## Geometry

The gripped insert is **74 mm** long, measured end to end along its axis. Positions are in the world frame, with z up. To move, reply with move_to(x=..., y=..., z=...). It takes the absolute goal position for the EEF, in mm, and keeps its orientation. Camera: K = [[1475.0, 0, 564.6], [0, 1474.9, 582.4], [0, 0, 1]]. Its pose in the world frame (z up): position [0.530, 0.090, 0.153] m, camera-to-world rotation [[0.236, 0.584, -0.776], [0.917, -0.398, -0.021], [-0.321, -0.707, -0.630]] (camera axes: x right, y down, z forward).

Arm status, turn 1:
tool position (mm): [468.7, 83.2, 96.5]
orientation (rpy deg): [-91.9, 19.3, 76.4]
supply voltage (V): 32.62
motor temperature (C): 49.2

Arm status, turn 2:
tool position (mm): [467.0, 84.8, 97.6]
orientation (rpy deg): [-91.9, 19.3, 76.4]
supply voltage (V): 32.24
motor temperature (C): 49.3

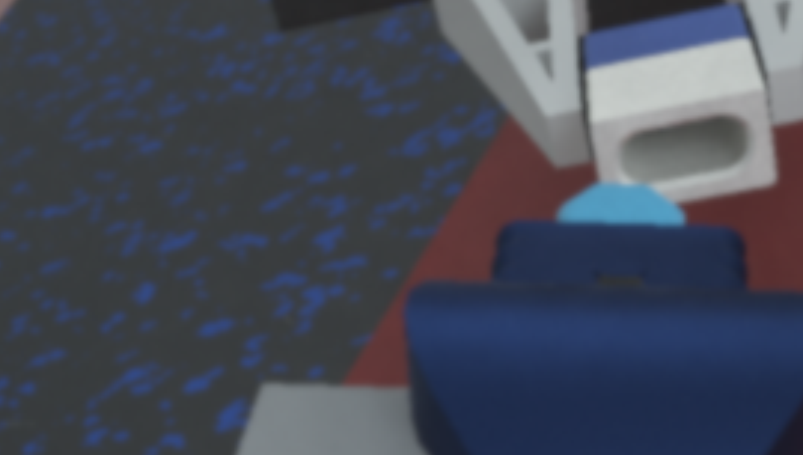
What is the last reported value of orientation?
[-91.9, 19.3, 76.4]
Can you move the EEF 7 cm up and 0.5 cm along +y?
move_to(x=467.0, y=89.8, z=167.6)
